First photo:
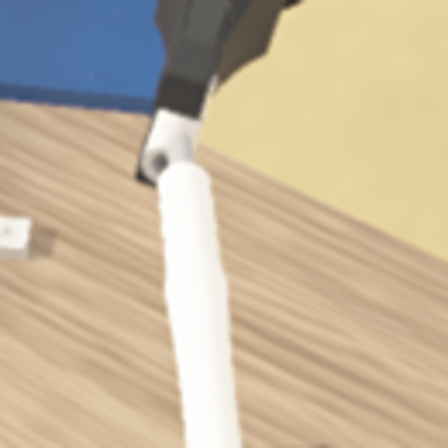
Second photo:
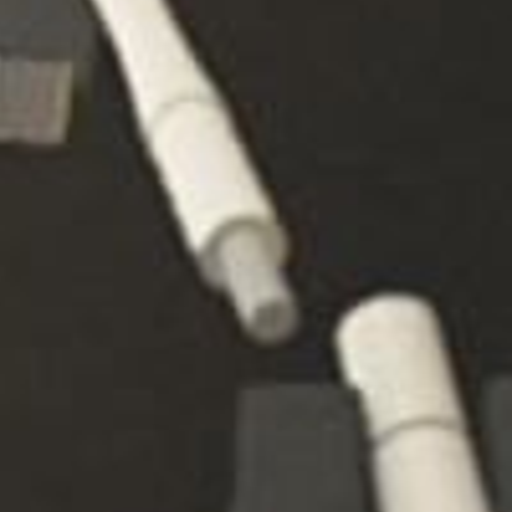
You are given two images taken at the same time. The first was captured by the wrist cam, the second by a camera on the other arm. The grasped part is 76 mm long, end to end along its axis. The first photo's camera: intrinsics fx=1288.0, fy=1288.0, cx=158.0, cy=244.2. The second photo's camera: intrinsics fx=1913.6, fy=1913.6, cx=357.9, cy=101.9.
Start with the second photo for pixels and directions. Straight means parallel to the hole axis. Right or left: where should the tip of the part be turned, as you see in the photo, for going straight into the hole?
left
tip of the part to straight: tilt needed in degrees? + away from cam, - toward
+13°
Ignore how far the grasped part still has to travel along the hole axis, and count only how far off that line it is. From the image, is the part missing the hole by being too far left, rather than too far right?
Yes
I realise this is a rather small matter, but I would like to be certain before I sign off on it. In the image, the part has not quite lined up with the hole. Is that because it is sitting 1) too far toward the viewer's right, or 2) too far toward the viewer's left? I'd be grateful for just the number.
2
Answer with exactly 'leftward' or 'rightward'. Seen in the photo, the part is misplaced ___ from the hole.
leftward
